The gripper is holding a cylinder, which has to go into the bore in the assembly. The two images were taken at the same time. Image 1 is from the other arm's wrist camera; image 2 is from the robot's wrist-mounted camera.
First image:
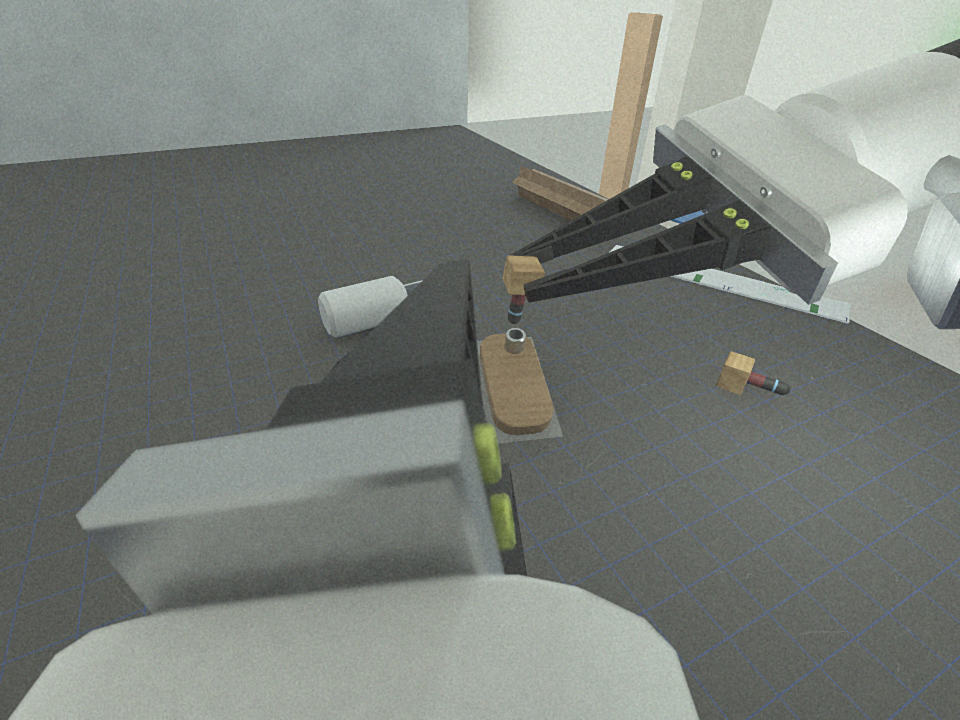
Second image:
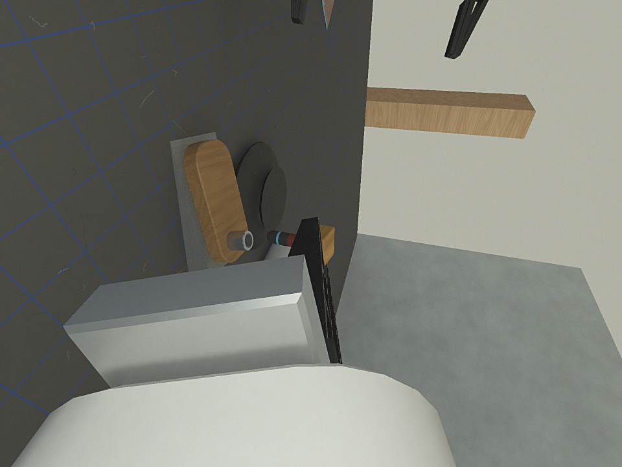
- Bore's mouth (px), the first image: x=515, y=334
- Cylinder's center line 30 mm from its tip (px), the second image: x=327, y=247
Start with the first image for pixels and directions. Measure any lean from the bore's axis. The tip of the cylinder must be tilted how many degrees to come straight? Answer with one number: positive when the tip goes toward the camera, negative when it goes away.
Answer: -10°
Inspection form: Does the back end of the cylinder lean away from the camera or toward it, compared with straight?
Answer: The back end leans 10° away from the camera.
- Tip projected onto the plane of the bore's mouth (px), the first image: x=510, y=336
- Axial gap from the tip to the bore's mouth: 9.0 mm
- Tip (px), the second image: x=267, y=235
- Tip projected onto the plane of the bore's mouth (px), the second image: x=250, y=236
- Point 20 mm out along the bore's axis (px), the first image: x=520, y=303
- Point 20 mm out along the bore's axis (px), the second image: x=287, y=239
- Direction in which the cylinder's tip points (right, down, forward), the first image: [-0.14, 0.78, 0.61]
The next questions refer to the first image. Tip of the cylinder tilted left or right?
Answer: Left
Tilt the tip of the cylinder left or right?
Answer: Right
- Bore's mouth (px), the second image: x=248, y=240
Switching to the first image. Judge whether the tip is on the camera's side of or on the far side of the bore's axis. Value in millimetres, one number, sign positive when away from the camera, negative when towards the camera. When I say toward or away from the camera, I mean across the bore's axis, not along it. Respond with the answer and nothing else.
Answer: -1.8
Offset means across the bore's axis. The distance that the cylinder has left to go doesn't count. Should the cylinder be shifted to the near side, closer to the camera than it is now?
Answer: No
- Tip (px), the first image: x=512, y=322
